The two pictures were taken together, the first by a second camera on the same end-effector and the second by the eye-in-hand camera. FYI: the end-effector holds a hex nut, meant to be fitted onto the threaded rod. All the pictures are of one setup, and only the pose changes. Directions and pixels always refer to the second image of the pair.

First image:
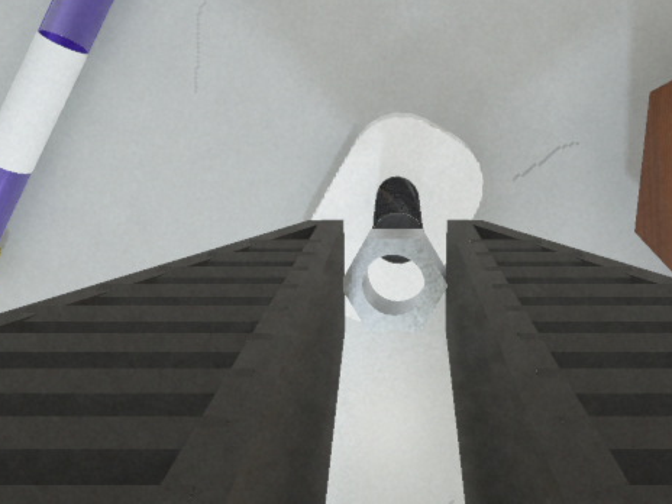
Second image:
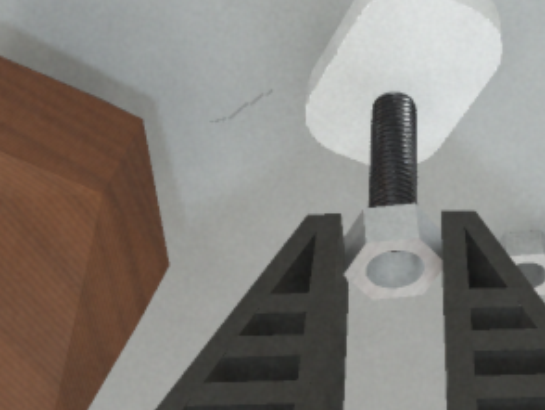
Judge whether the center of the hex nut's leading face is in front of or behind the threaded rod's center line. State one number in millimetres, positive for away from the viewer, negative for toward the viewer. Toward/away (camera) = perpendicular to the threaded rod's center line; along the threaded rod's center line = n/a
-4.2
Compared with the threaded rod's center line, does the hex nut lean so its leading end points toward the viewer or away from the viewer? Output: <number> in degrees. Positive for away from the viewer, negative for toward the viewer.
-2
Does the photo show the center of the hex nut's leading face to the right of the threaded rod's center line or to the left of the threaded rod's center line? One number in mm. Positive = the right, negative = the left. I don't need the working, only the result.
-0.1
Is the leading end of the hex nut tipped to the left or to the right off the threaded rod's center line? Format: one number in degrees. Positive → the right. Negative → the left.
-5
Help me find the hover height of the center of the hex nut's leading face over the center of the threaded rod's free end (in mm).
2.8 mm

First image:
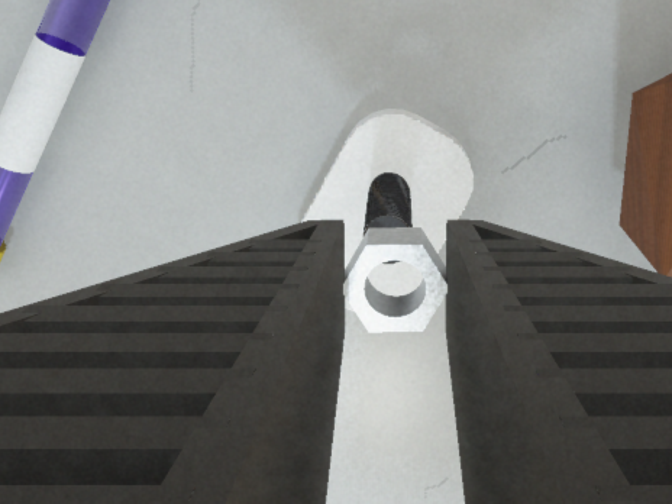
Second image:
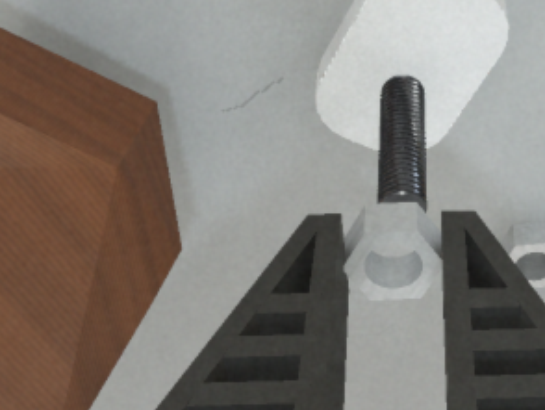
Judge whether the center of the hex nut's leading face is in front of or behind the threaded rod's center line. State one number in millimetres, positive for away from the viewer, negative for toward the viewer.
-1.9
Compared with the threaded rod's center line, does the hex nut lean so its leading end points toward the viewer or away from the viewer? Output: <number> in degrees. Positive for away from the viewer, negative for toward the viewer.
+5
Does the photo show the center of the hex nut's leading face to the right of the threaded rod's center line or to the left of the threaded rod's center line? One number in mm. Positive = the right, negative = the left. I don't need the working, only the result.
-1.3
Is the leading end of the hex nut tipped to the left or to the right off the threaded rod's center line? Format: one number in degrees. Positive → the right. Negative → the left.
-1
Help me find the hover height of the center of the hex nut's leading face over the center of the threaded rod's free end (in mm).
7.3 mm
